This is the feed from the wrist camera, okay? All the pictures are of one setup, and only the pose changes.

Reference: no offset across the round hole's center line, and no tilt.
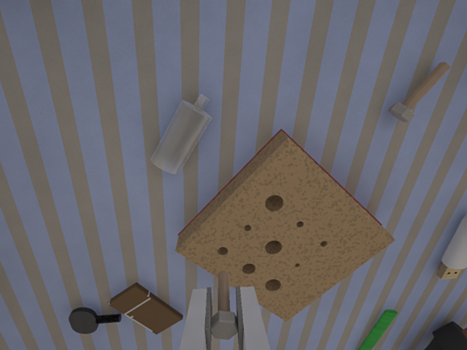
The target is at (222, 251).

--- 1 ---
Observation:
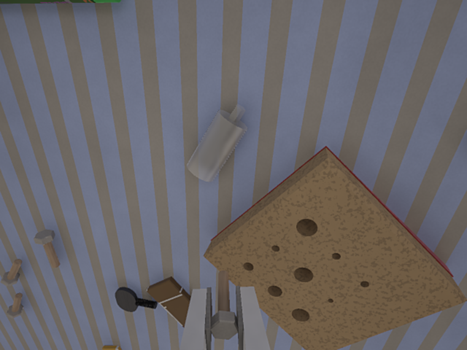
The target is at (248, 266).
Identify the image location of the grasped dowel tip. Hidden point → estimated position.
(223, 273)
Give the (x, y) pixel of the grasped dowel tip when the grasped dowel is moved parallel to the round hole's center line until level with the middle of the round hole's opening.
(229, 257)

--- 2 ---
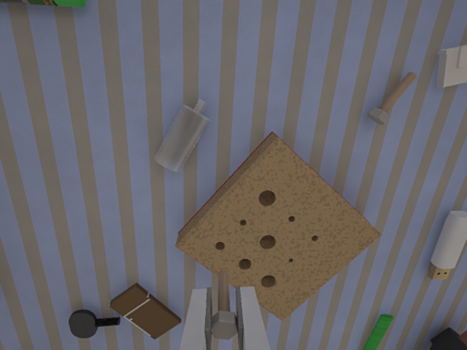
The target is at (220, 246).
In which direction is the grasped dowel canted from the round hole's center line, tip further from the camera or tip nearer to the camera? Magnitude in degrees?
nearer, 6 degrees
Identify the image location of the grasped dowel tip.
(223, 273)
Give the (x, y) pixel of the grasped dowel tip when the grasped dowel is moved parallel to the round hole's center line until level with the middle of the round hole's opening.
(222, 244)
